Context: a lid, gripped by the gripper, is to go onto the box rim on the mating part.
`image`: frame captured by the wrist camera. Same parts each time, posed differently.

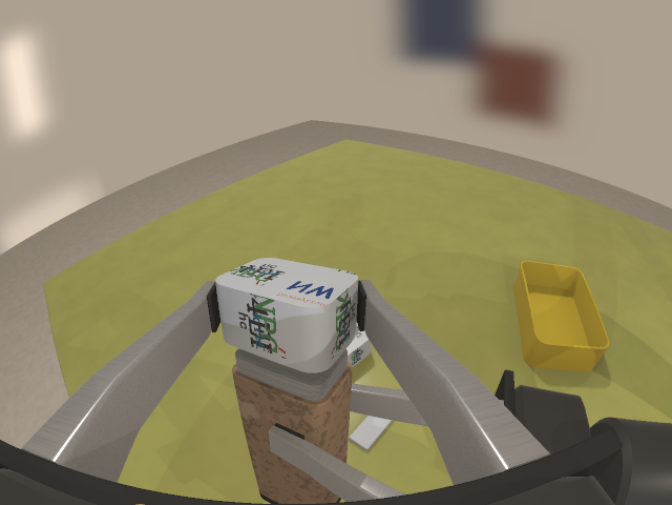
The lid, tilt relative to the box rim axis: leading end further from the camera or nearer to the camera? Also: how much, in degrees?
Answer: 0 deg

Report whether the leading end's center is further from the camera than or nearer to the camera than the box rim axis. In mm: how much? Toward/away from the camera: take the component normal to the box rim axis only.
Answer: Nearer, 0.3 mm

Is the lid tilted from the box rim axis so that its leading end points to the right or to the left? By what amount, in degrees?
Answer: 0 deg

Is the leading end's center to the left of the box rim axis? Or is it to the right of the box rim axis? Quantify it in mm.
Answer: Left, 0.4 mm
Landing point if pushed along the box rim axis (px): [290, 353]

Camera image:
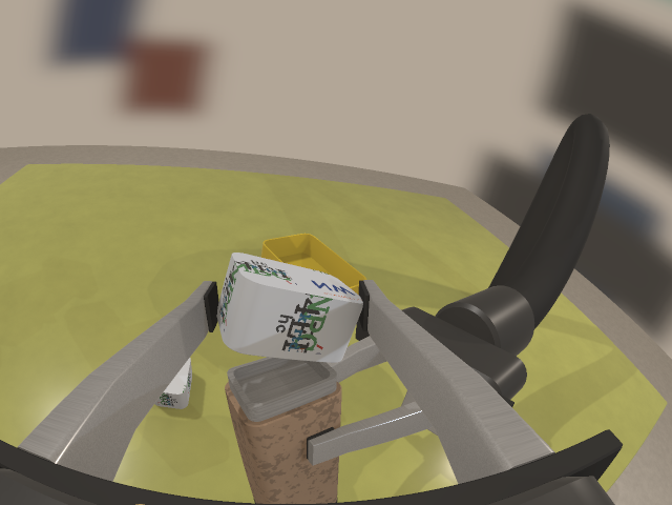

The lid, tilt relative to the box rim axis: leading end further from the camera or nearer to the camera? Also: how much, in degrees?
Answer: Nearer, 5 deg

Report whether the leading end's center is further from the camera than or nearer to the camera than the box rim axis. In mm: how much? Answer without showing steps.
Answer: 0.0 mm

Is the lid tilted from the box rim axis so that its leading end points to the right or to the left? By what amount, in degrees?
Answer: Left, 19 deg

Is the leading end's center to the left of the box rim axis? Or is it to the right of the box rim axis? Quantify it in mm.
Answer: 0.0 mm
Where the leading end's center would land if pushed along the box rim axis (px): [281, 373]

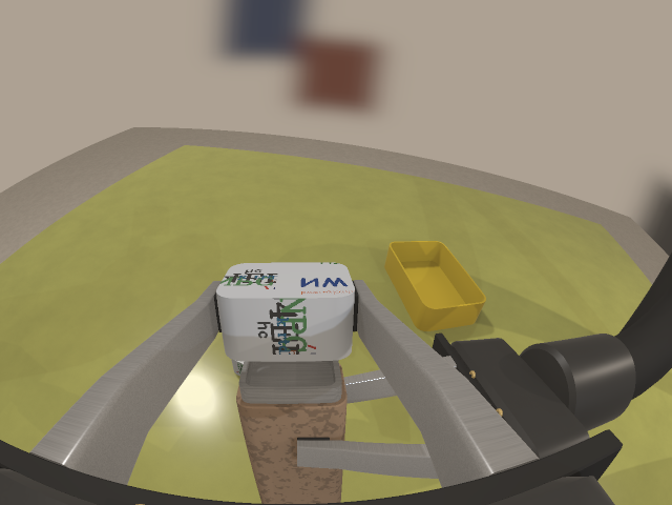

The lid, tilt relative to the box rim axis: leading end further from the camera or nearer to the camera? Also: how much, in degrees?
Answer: 0 deg

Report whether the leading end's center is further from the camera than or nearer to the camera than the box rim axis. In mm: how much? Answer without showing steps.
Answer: 0.0 mm

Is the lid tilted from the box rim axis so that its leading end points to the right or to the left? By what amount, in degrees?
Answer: 0 deg

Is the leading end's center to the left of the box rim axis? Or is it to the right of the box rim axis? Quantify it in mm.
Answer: 0.0 mm
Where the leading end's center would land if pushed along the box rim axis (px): [290, 367]

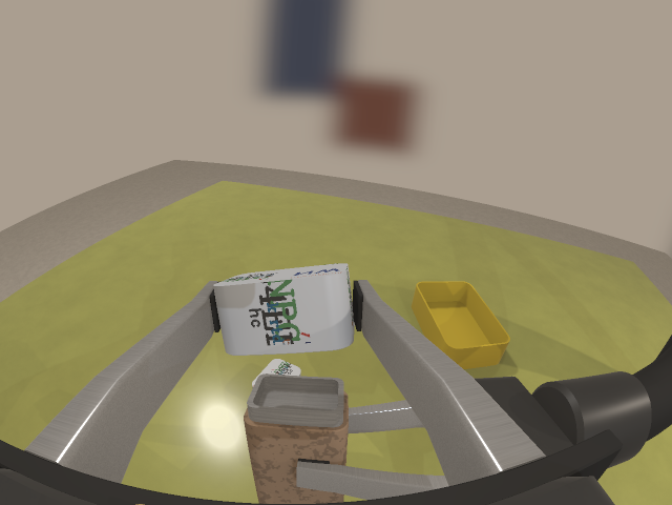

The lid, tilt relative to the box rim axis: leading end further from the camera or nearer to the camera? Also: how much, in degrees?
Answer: Nearer, 8 deg

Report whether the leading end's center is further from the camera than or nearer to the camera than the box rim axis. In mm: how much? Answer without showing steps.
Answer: Nearer, 8.0 mm

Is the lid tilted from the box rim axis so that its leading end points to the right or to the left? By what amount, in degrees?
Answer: Right, 7 deg

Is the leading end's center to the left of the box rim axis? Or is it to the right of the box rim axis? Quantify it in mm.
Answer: Left, 1.2 mm
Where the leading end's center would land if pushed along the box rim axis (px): [295, 402]

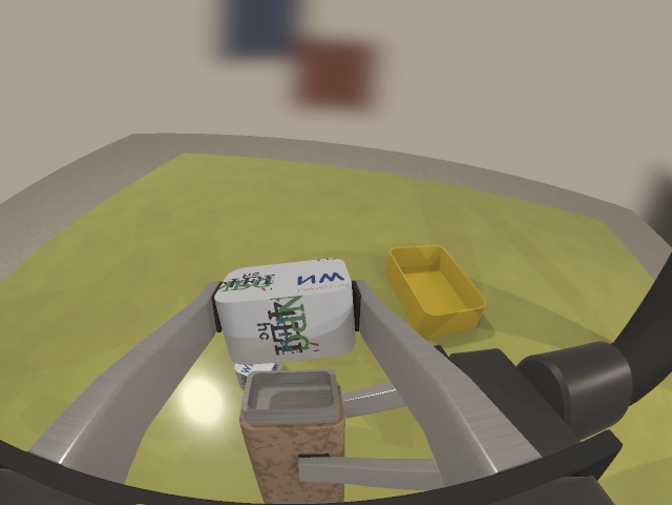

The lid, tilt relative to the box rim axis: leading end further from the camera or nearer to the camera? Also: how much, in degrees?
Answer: Nearer, 1 deg

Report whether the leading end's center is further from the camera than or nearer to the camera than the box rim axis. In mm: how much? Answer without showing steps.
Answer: Further, 0.1 mm

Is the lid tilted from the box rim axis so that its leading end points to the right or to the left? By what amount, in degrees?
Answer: Right, 4 deg

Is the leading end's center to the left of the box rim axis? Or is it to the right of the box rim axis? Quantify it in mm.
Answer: Right, 3.2 mm
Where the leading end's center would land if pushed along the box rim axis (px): [297, 388]

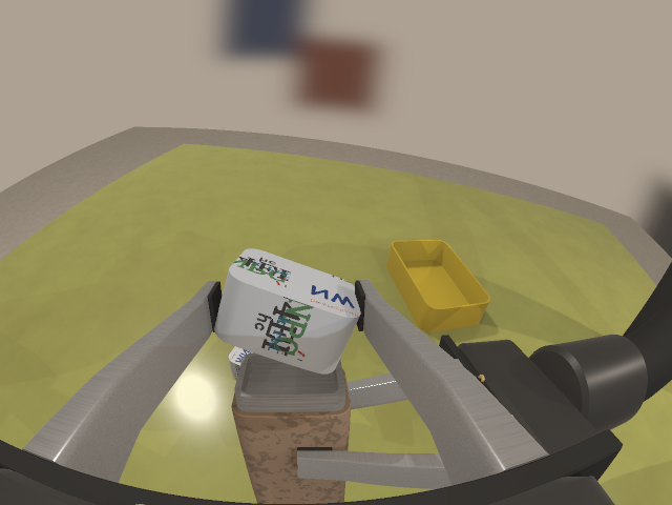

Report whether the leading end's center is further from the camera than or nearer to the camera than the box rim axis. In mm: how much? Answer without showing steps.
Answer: Further, 10.0 mm

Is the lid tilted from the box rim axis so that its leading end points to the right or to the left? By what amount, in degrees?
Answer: Left, 19 deg

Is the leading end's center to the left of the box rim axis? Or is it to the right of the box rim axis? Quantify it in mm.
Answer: Left, 3.6 mm
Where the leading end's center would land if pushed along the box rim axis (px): [280, 359]

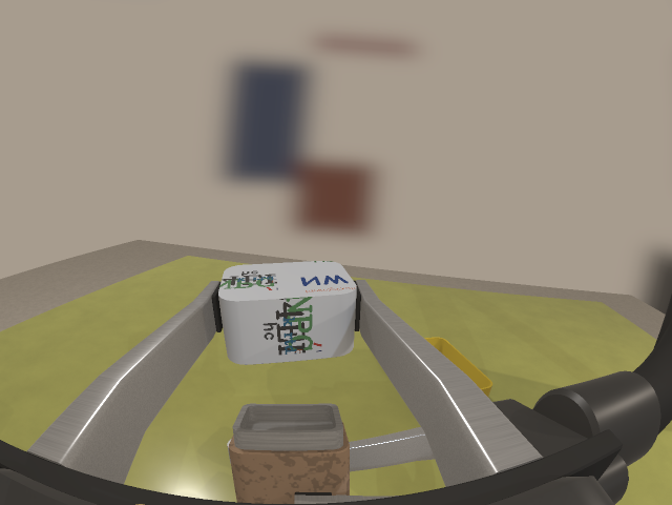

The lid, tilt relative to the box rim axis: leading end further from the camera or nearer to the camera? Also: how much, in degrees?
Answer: Further, 22 deg

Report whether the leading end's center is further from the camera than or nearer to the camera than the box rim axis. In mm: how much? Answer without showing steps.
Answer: Further, 6.2 mm

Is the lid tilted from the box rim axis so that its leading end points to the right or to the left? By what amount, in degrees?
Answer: Right, 2 deg

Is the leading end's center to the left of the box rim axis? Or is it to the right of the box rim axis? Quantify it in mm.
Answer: Right, 1.1 mm
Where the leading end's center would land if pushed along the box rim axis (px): [291, 411]

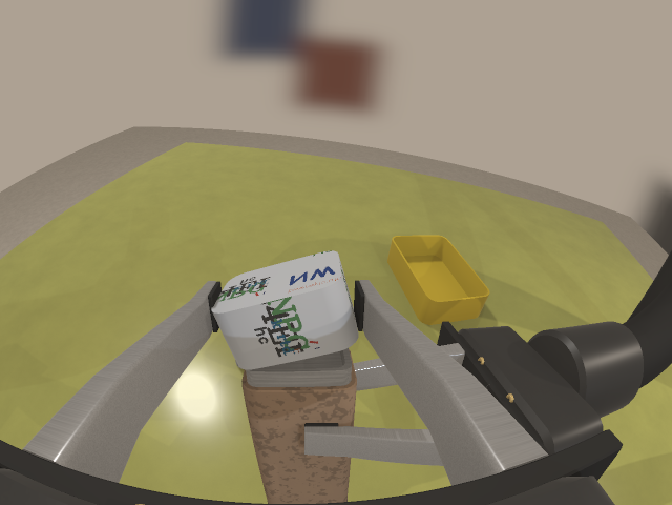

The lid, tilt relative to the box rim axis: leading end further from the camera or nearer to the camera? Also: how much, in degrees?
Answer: 0 deg

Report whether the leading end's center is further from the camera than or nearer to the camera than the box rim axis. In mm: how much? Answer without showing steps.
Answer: Further, 0.1 mm

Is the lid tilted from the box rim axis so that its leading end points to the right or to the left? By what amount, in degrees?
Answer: Right, 16 deg

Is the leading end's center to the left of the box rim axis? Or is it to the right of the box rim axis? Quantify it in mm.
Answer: 0.0 mm
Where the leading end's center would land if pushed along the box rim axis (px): [298, 350]
